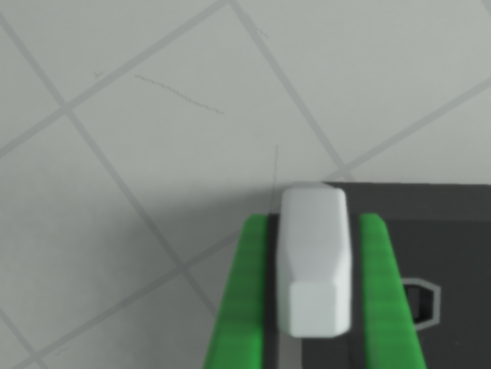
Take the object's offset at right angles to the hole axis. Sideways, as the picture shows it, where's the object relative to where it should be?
Too far left

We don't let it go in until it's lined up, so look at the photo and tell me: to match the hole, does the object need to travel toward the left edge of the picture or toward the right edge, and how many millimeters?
Toward the right edge, 20.4 mm

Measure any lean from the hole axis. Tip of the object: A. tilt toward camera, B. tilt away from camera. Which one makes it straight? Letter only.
B

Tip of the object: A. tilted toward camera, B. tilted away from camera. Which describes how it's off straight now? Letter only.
A

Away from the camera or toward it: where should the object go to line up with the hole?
Away from it

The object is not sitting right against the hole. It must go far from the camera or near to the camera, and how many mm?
Far from the camera, by 22.0 mm.

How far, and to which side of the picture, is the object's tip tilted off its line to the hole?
5° to the left

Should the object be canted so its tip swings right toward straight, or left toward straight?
Right
